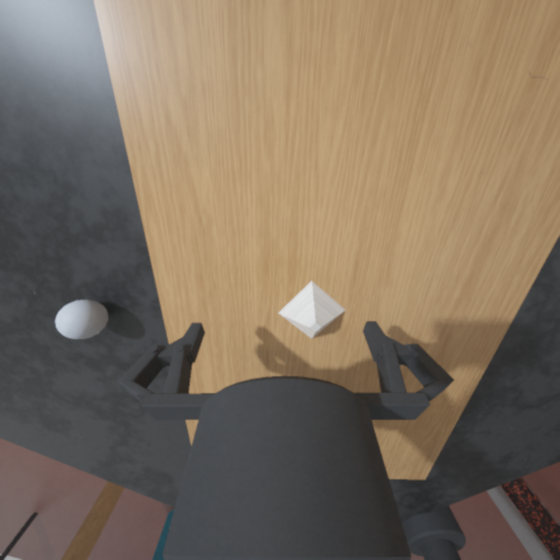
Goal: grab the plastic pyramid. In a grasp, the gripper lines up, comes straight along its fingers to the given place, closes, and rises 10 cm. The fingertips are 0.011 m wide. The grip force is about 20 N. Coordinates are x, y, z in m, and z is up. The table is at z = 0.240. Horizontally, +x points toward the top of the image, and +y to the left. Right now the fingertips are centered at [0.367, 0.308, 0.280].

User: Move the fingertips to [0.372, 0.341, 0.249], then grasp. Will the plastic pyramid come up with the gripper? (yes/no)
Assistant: no

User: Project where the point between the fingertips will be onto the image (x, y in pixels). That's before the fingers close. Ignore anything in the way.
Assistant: [241, 297]

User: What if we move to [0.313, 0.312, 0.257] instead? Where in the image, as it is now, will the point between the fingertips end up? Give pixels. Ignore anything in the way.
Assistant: [277, 361]

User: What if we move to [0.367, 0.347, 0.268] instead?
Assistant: [229, 317]
